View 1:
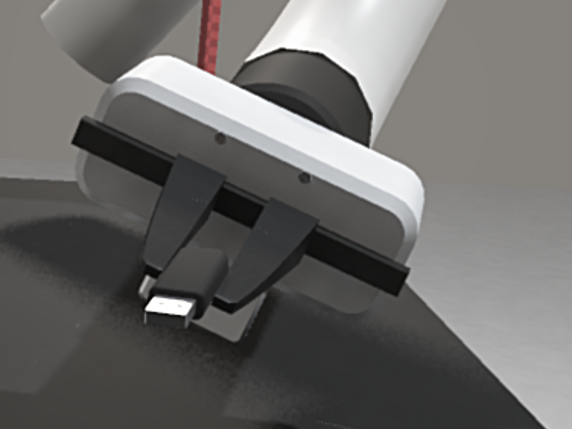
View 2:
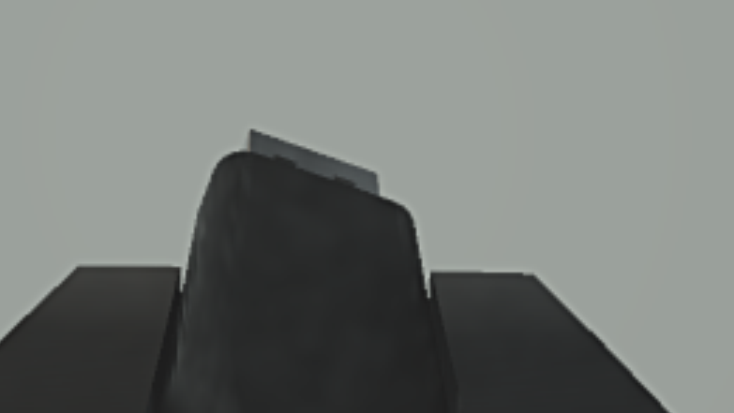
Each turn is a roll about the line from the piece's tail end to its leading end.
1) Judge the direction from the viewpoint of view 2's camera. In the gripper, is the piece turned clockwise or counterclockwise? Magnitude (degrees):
Clockwise, 19 degrees
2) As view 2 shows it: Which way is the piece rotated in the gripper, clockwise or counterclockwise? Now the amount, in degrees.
Clockwise, 19 degrees
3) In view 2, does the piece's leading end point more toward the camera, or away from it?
Away
